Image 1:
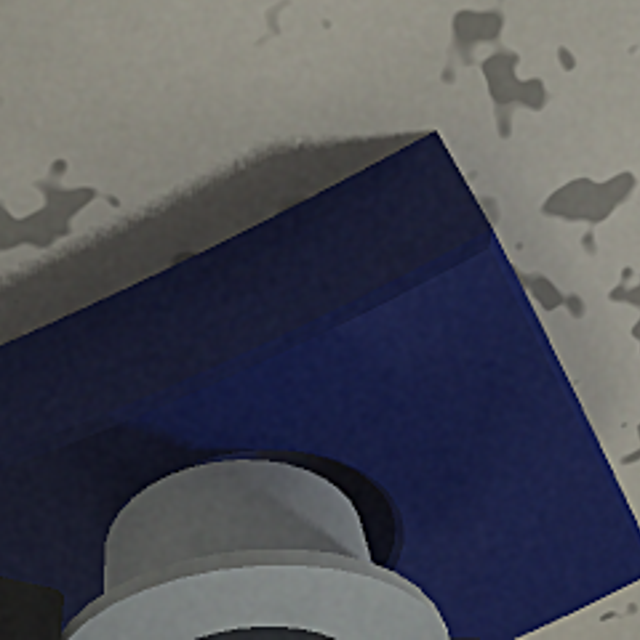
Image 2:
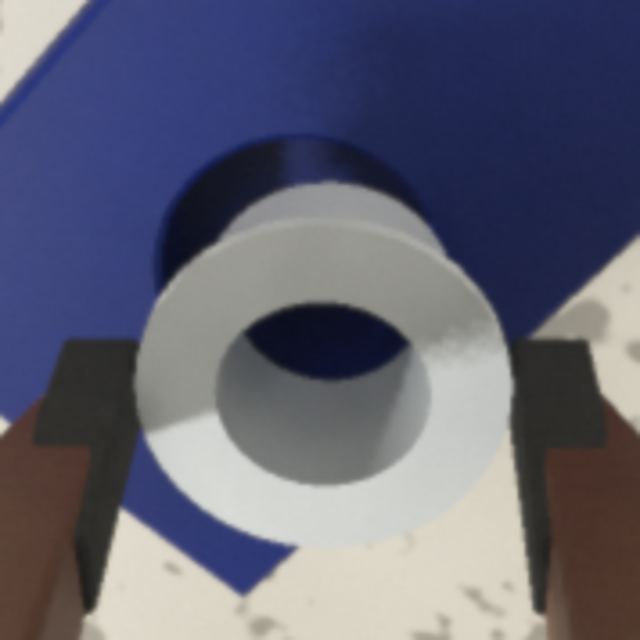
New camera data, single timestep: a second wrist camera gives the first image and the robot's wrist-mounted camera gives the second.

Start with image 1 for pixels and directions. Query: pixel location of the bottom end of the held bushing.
[234, 554]
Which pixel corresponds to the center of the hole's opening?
[259, 552]
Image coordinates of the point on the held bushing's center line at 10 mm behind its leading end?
[243, 621]
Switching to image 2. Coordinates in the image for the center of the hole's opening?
[297, 271]
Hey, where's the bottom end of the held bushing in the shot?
[329, 298]
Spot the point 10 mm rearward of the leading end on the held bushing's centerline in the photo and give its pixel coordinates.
[326, 345]
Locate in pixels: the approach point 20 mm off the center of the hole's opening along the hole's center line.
[292, 356]
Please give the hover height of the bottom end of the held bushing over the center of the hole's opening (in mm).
2.8
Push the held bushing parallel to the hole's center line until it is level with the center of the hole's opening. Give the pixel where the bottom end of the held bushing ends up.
[329, 287]
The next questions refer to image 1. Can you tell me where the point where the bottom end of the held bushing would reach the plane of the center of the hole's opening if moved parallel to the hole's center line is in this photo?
[234, 536]
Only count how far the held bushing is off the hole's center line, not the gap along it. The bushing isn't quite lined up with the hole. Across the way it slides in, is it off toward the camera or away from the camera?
toward
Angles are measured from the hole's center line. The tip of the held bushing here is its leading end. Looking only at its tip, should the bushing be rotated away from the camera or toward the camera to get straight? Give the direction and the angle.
Toward the camera, 3°
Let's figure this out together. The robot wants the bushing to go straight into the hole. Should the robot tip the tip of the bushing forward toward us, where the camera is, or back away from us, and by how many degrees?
Forward toward us, 3 degrees.
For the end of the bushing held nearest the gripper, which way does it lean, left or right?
right
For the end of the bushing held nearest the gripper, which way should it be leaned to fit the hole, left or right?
left
